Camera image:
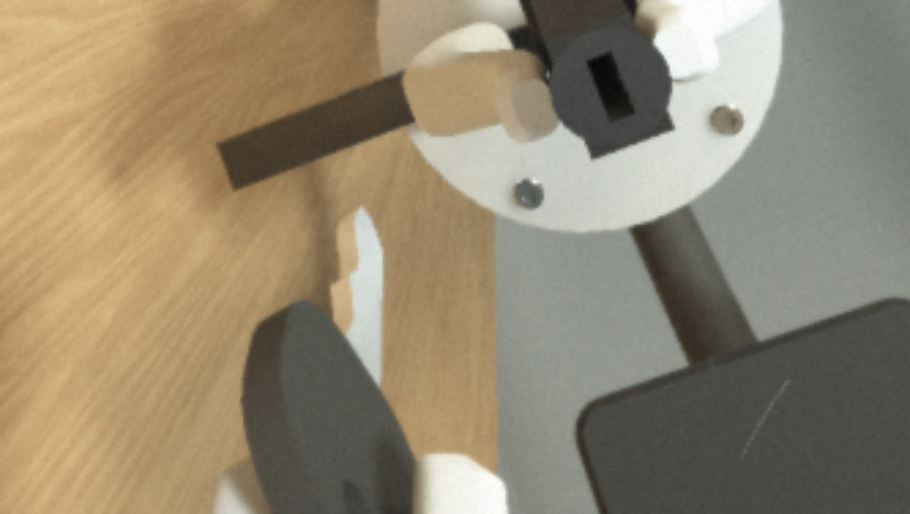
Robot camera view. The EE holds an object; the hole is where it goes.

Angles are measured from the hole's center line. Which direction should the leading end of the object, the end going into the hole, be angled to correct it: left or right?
right

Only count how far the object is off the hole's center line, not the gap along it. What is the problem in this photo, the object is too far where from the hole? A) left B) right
A

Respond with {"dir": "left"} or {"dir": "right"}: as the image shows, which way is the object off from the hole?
{"dir": "left"}

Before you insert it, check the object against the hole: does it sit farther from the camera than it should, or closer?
Farther

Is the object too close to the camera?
No.

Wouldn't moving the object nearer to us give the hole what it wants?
Yes

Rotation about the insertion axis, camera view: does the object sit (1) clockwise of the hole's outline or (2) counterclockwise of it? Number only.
2

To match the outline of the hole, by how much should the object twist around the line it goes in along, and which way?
Clockwise, 8.6°.

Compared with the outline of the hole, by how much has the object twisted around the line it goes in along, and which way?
Anticlockwise, 8.6°.
